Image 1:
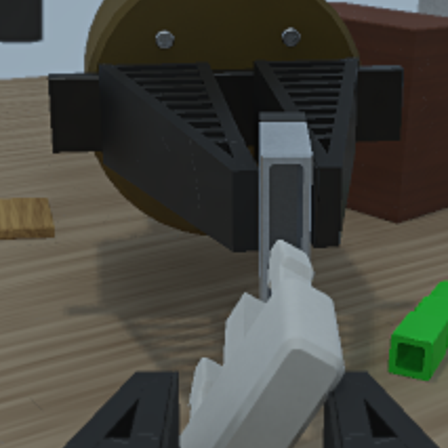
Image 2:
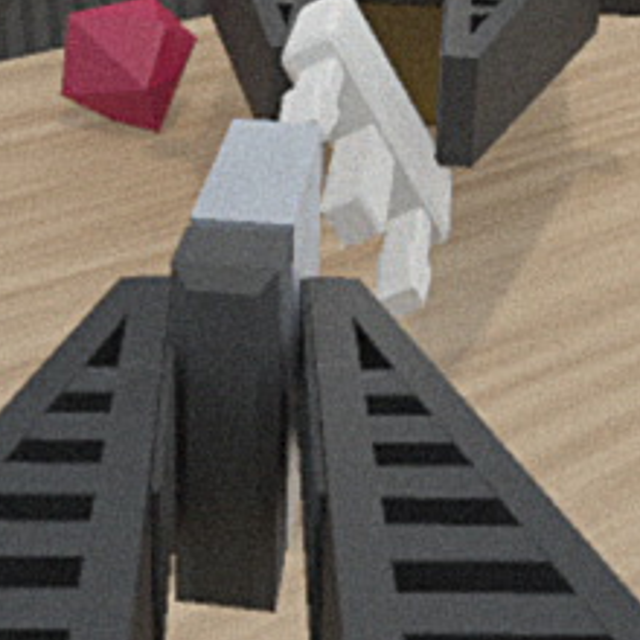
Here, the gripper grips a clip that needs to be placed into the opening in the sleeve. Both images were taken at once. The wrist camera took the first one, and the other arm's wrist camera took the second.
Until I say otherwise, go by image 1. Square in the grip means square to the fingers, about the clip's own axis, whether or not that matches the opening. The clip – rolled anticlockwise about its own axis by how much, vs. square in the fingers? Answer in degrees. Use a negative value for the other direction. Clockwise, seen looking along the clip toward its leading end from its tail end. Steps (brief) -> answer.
Across its leading end, its midline runs from [235, 305] to [264, 321]
Square in the fingers, that would run from [233, 313] to [267, 313]
So it's rolled about 30° clockwise
Answer: -30
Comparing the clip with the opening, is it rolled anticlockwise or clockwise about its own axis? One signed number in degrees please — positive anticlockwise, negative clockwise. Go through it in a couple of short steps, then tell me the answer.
Across its leading end, its midline runs from [235, 305] to [264, 321]
Matched to the opening, that would run from [233, 313] to [267, 313]
So it's rolled about 30° clockwise
Answer: -30
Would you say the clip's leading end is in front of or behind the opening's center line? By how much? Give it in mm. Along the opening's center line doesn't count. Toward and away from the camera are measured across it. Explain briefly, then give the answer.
Image 1: leading end at [250, 313], opening at [285, 245]
Image 2: leading end at [351, 222], opening at [275, 269]
Let g be the gap along the axis, d the offset away from image 1's camera, and s the offset to the right in image 1
s ≈ -6.4 mm
In image 1 it looks 10.5 mm out along the axis: 0.35 g + 0.93 d + 0.04 s = 10.5
In image 2 it looks 7.8 mm out along the axis: 0.47 g - 0.86 d - 0.18 s = 7.8
Solving: g = 20.9 mm, d = 3.7 mm
Answer: 3.7 mm behind
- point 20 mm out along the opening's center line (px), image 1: [288, 289]
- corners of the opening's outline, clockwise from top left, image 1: [269, 163], [303, 163], [300, 322], [268, 322]
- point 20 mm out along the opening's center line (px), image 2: [298, 191]
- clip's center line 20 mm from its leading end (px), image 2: [364, 157]
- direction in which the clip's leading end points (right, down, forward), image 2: [-0.16, 0.32, -0.93]
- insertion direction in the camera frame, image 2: [-0.16, 0.32, -0.93]
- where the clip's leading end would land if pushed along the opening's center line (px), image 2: [334, 307]
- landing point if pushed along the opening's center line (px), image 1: [250, 265]
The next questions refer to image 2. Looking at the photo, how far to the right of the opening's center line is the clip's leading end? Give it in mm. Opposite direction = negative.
6.8
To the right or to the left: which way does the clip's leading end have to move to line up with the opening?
left
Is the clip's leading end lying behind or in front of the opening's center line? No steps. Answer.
behind
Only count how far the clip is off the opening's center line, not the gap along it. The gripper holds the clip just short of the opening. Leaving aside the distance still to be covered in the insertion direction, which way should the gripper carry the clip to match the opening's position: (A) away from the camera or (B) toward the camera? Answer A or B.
B
